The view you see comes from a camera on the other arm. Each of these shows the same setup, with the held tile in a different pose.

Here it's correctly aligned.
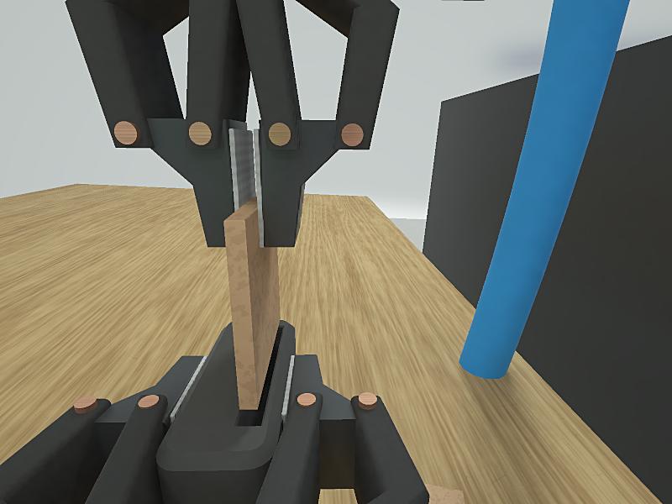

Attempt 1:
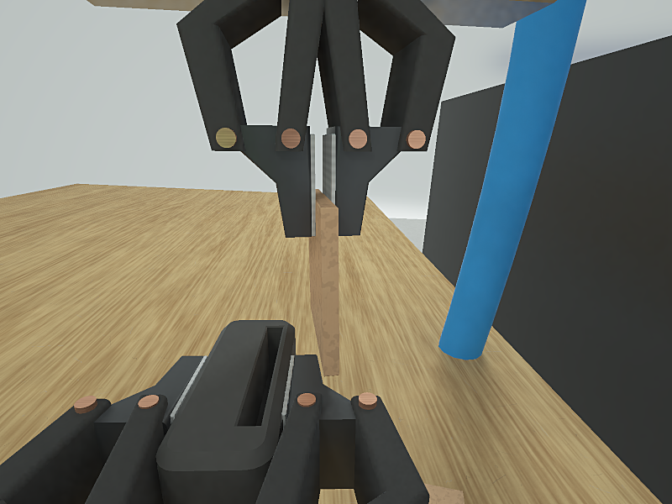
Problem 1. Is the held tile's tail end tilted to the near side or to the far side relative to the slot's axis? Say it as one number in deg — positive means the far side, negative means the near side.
2
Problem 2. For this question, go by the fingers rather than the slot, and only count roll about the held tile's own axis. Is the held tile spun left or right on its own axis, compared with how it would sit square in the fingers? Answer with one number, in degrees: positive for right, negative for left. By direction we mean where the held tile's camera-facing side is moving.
0
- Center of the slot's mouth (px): [264, 365]
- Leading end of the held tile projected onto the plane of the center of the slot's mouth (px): [322, 342]
